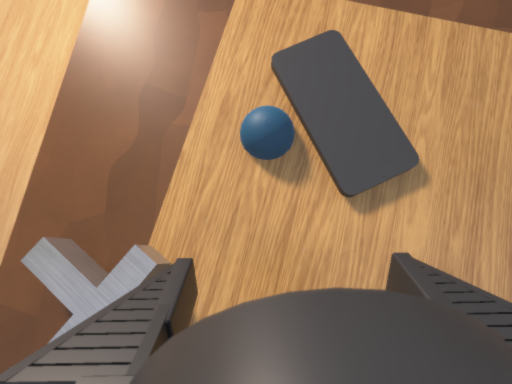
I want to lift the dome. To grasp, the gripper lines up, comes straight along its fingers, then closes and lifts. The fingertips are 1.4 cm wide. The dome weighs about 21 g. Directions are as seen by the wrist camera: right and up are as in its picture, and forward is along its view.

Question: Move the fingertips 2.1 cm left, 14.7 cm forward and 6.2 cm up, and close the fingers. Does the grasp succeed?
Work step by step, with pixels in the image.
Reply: Open fingertips: [208, 156] and [285, 153]
Their height above the table: 0.9 cm
Way in: clear.
The fingers overlap it by 0.3 cm from their tips.
They only catch its edge, so the first finger pushes it aside.
Answer: No.
